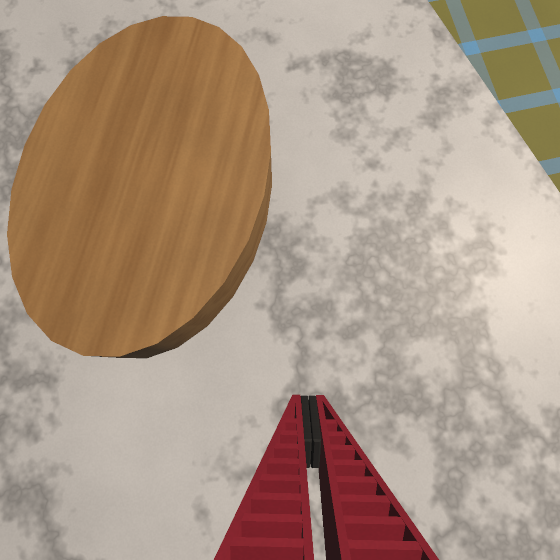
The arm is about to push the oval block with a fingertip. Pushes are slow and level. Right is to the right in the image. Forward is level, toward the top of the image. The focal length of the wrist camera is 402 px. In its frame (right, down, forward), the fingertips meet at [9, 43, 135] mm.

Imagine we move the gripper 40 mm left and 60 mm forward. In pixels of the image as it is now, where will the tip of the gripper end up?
[195, 236]

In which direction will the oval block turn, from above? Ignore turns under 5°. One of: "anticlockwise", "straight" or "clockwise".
straight

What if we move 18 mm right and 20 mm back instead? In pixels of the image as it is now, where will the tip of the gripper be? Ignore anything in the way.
[362, 472]
